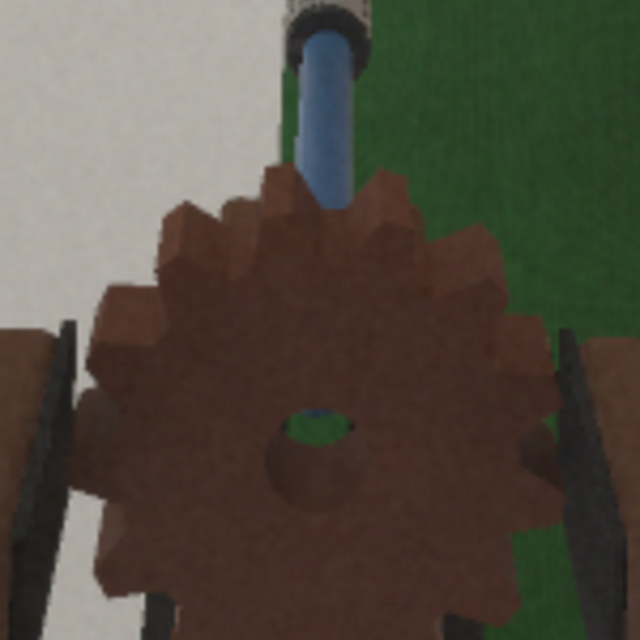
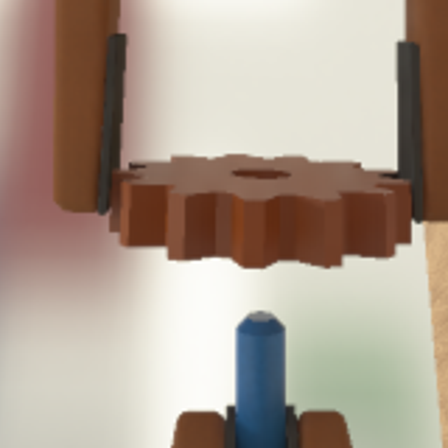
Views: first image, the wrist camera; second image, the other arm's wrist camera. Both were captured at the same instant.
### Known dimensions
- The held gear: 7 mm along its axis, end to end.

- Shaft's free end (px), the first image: (316, 395)
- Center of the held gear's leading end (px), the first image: (317, 396)
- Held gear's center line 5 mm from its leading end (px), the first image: (317, 439)
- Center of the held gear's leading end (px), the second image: (260, 232)
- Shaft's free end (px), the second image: (260, 315)
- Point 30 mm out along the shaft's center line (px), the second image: (259, 67)
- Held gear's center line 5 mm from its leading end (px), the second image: (260, 192)
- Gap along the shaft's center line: 8.2 mm
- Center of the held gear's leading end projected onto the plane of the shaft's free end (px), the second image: (260, 300)
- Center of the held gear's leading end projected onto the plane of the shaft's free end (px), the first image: (319, 327)
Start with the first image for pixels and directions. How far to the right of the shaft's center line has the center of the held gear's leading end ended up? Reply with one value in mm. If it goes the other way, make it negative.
0.1
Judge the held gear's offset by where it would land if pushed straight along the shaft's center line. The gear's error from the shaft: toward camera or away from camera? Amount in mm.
Toward camera, 6.3 mm.
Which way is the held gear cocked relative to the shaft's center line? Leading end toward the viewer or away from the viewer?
Away
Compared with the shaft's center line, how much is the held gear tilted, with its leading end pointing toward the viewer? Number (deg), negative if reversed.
-2
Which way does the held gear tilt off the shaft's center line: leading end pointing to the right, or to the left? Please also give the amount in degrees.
Left, 1°
